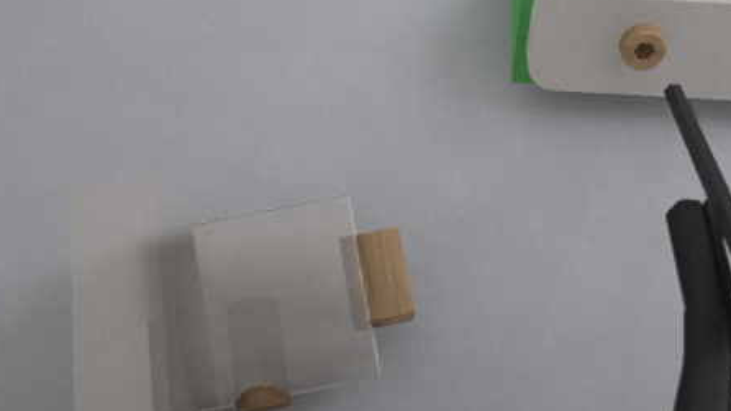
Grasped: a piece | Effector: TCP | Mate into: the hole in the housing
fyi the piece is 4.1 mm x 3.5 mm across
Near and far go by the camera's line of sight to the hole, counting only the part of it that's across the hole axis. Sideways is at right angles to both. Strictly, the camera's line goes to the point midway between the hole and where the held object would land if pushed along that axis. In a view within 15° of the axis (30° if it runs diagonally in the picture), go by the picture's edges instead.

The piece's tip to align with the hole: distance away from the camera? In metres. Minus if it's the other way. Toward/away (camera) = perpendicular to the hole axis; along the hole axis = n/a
-0.009
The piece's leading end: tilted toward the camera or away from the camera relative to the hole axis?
Away
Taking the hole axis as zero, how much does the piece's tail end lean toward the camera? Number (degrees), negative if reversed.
+6
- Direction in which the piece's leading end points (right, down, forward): [0.11, -0.54, 0.84]
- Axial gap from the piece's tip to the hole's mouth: 0.005 m
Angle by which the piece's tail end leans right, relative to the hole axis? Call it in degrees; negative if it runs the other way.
-1
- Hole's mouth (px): [644, 52]
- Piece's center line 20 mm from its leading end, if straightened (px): [699, 144]
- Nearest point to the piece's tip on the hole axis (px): [649, 63]
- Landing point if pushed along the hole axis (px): [667, 79]
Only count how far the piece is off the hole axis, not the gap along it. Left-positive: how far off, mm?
-2 mm
